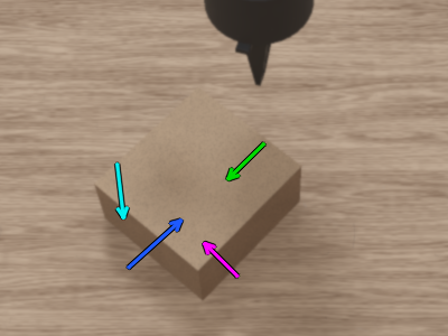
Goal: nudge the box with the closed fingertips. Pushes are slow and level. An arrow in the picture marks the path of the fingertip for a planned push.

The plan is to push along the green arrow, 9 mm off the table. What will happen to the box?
It slides along with almost no turn.
